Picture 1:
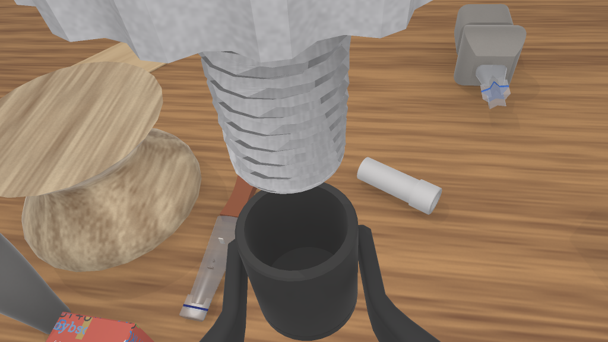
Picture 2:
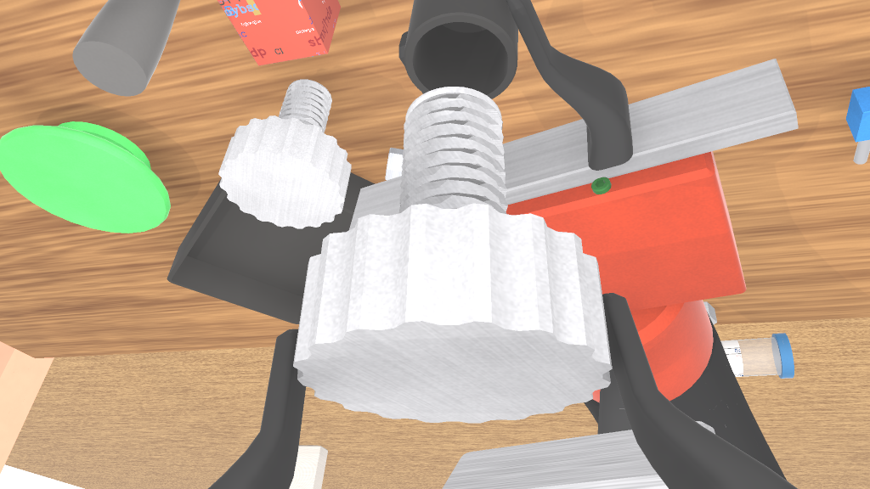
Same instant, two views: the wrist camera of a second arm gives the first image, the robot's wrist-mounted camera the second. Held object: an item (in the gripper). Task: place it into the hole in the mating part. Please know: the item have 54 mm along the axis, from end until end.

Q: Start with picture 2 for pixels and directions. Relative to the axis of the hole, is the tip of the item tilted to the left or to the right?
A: Left

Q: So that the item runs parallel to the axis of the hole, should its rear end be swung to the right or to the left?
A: Left

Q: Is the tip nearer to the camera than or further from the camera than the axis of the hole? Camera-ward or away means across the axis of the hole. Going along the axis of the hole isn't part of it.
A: Nearer

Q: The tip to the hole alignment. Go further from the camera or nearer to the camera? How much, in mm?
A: 1.8 mm further

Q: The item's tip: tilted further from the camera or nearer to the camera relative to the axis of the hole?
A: Nearer

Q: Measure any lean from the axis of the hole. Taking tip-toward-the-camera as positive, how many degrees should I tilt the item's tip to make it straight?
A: -3.4 degrees
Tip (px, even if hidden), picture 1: (288, 149)
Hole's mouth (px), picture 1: (295, 223)
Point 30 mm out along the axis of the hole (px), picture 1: (275, 107)
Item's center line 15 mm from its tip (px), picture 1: (279, 81)
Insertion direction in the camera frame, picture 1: [0.09, 0.67, 0.73]
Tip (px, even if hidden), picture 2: (453, 120)
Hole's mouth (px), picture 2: (460, 63)
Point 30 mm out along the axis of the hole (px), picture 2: (449, 165)
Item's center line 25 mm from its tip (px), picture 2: (452, 225)
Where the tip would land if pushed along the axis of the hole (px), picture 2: (460, 57)
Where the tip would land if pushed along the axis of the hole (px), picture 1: (299, 216)

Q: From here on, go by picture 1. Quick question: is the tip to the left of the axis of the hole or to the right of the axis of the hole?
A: Right
